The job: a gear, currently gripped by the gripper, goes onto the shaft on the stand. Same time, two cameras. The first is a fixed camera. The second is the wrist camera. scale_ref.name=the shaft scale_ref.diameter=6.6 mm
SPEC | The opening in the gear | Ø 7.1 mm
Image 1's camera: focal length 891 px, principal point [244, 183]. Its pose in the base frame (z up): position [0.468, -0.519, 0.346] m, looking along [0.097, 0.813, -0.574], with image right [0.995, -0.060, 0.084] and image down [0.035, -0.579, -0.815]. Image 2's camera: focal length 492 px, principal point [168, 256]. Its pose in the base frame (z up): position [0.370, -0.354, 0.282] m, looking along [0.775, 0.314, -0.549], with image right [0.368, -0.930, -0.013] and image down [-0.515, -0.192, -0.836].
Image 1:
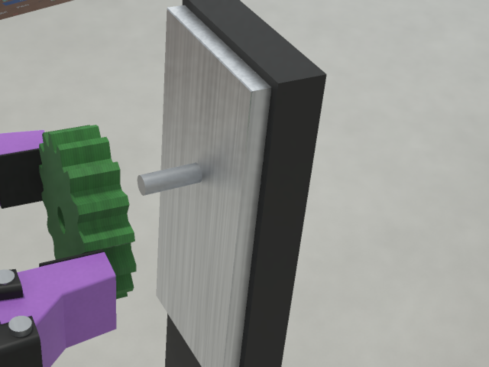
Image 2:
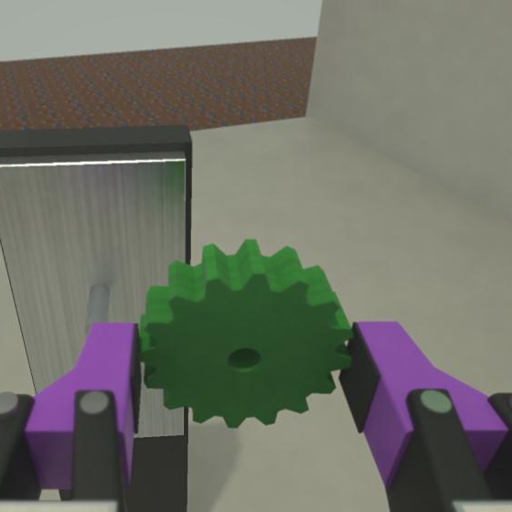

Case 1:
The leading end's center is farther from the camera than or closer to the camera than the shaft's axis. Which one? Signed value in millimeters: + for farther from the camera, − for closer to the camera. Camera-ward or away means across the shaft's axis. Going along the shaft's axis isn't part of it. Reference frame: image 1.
-42.6
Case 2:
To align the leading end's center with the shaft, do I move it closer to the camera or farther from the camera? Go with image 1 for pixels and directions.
farther
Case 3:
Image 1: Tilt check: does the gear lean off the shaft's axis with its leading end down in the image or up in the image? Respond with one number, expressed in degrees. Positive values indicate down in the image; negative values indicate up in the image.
2
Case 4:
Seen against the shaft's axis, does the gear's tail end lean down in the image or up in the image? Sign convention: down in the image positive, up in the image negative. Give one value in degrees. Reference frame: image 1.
-2
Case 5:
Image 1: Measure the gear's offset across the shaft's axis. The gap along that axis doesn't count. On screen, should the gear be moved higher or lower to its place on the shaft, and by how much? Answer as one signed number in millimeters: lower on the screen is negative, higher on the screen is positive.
+4.7 mm
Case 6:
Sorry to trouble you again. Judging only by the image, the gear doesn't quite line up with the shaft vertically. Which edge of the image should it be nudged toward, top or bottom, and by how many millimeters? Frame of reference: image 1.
Top, 4.7 mm
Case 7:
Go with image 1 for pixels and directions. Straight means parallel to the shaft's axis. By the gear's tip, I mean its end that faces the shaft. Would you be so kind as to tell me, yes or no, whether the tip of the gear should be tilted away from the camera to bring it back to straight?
Yes
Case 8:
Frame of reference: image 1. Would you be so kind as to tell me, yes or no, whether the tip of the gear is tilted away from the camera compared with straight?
No
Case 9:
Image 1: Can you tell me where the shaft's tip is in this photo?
[141, 185]
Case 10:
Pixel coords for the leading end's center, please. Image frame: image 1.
[107, 210]
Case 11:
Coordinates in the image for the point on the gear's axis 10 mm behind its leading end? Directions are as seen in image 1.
[69, 218]
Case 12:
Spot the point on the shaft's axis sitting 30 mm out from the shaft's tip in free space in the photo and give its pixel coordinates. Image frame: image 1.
[47, 206]
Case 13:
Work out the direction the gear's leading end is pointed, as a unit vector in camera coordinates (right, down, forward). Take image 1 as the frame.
[0.91, -0.19, 0.38]
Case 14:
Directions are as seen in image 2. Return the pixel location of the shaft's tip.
[95, 330]
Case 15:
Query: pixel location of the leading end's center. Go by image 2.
[238, 321]
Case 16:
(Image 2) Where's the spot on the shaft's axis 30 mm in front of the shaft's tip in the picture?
[87, 414]
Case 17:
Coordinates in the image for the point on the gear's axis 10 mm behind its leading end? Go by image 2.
[243, 353]
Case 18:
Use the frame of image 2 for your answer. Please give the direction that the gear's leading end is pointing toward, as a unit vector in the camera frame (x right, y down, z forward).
[0.01, -0.56, 0.83]
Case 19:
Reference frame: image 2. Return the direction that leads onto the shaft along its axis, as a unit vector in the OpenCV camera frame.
[-0.06, -0.55, 0.83]
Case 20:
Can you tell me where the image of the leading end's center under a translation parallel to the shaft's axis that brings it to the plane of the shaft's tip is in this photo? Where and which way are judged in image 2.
[222, 261]
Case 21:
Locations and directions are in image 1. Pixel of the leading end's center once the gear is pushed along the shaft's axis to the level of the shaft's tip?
[195, 189]
